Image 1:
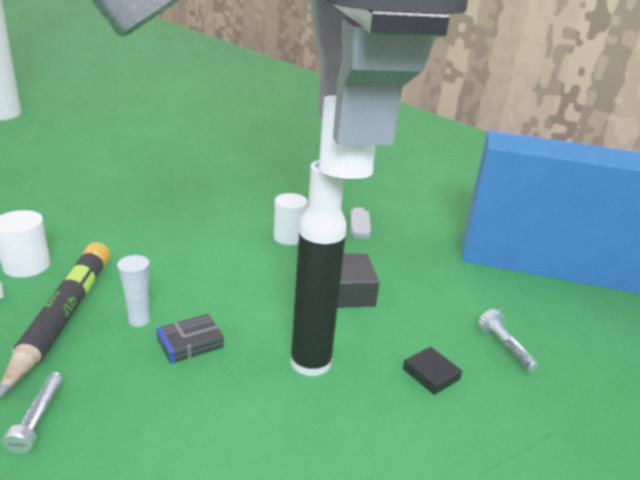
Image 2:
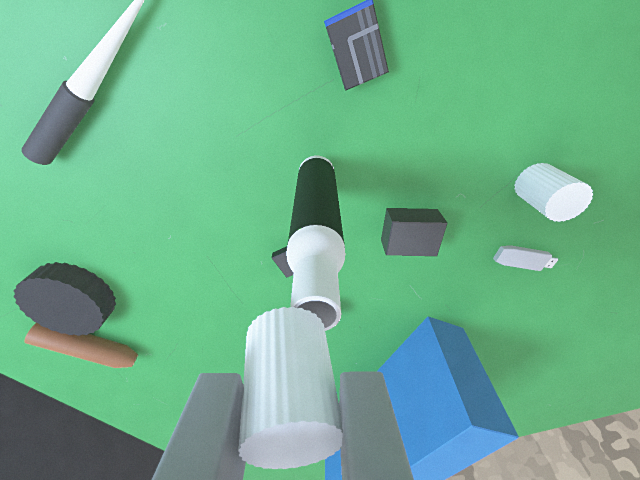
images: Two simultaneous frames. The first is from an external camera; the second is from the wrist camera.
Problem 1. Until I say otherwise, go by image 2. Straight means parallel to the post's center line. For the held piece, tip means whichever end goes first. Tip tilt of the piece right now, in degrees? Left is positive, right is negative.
+8°
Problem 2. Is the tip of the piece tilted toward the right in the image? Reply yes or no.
no
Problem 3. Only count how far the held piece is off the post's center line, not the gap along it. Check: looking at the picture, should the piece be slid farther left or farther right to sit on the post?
Farther right
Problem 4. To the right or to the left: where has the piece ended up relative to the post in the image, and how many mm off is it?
To the left, 7.6 mm
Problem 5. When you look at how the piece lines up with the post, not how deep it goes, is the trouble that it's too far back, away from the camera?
Yes
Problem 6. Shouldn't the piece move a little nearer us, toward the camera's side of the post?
Yes
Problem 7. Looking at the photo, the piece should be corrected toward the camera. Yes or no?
Yes
